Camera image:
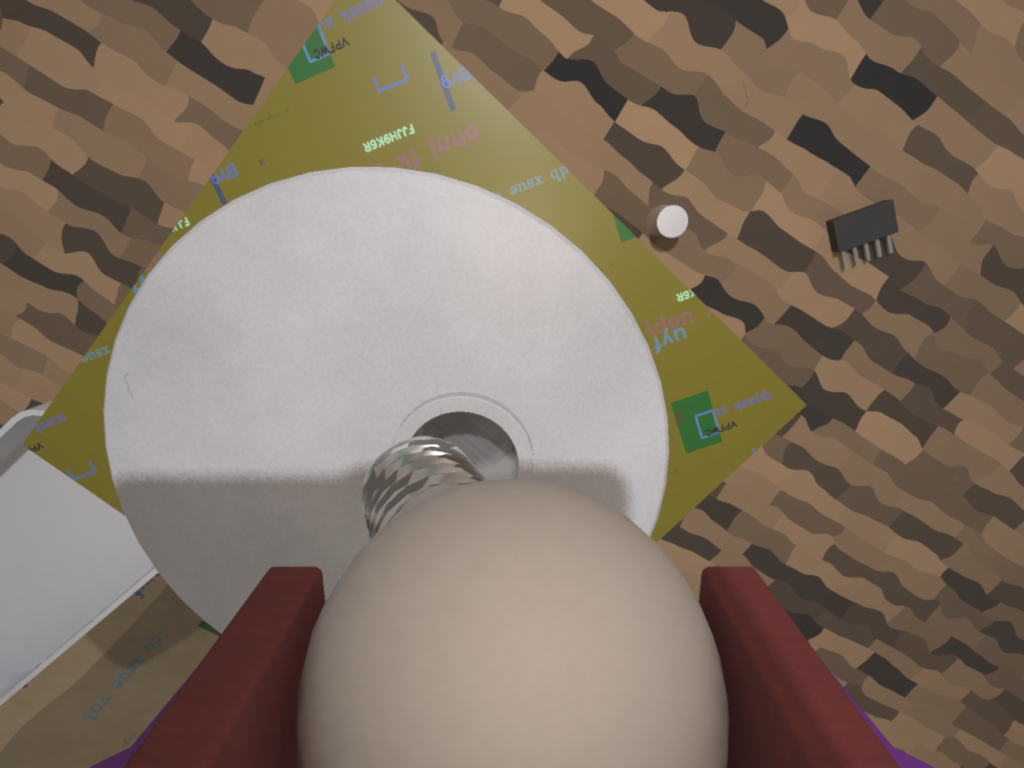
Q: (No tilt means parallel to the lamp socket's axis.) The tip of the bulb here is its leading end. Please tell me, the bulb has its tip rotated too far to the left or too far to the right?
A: Too far to the left.
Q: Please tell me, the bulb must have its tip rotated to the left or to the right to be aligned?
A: To the right.
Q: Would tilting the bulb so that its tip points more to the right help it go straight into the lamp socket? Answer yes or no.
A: yes
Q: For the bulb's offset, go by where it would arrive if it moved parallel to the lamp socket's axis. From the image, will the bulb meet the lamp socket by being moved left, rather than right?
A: No
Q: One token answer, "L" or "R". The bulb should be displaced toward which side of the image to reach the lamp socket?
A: R
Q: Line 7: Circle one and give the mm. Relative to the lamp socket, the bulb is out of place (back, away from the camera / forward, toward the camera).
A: Back, away from the camera, 5 mm
